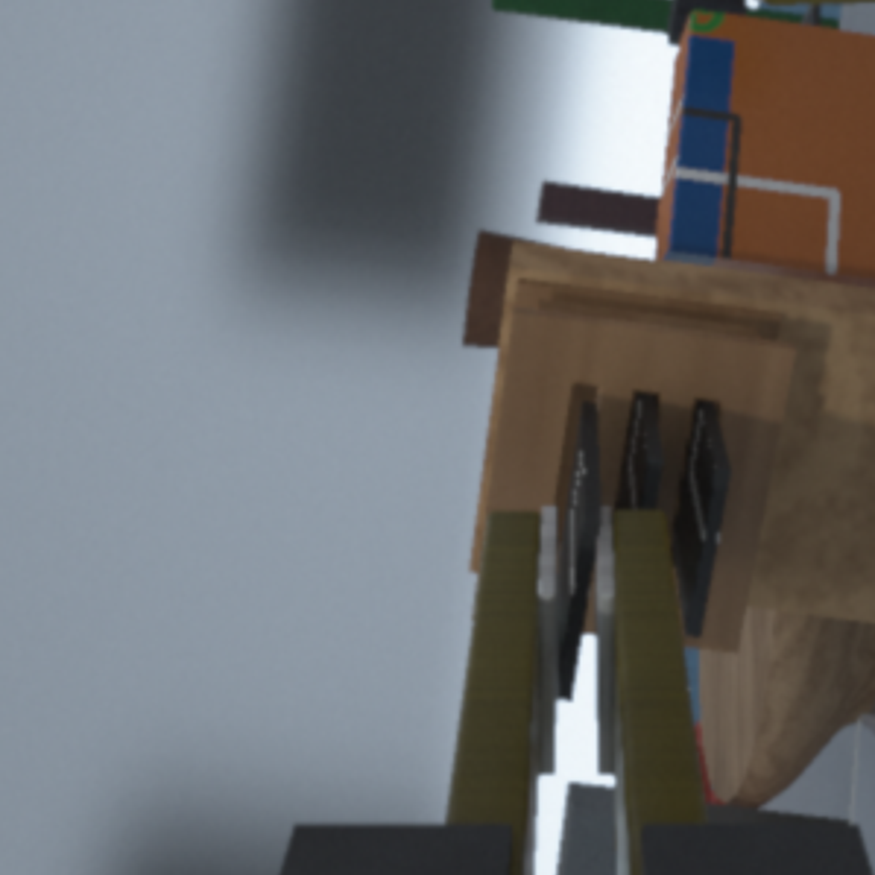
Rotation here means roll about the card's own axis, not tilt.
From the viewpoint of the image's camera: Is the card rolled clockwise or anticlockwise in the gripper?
Clockwise
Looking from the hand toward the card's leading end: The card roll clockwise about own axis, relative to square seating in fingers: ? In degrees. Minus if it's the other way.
8
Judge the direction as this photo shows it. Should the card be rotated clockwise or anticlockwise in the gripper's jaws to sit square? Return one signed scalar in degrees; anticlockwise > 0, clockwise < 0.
8
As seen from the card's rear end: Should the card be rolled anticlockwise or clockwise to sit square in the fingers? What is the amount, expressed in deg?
Anticlockwise, 8°
